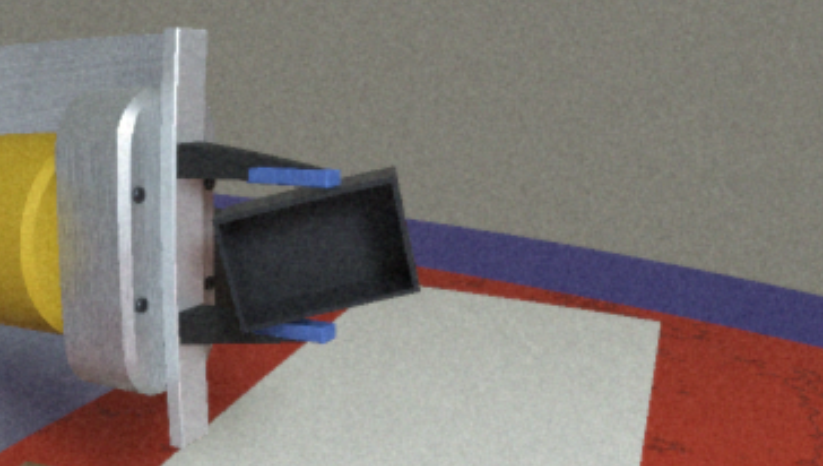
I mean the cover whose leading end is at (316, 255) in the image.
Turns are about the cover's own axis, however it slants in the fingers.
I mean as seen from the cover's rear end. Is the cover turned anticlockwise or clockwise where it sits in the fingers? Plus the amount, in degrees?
15° clockwise

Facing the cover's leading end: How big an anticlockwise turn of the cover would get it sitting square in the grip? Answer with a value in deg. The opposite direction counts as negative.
-15

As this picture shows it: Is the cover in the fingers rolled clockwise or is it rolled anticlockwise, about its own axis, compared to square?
anticlockwise

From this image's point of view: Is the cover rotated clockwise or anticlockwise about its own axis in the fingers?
anticlockwise
